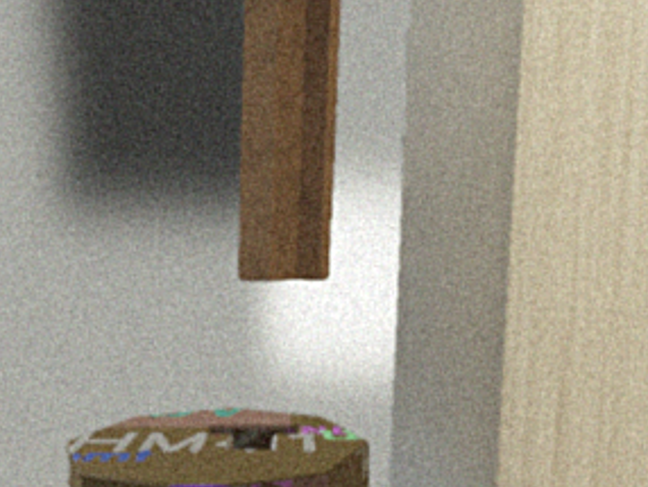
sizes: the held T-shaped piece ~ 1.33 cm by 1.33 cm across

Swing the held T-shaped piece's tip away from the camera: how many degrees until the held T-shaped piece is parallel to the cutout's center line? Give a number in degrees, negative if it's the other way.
0.5
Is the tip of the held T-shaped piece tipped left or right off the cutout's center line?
left
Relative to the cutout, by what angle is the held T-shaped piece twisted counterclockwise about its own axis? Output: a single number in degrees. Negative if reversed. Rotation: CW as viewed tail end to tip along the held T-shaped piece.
-25.1
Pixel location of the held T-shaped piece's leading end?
(273, 280)
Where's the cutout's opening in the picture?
(252, 436)
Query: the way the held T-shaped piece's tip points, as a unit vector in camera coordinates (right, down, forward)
[-0.04, 0.99, 0.10]
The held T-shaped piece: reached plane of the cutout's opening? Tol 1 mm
no
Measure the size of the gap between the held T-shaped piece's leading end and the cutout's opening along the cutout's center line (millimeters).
25.2
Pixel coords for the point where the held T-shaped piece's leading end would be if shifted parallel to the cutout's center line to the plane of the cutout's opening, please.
(274, 439)
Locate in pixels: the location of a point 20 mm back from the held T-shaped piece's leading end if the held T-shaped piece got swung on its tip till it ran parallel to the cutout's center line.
(273, 149)
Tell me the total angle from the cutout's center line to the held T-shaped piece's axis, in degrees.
2.2
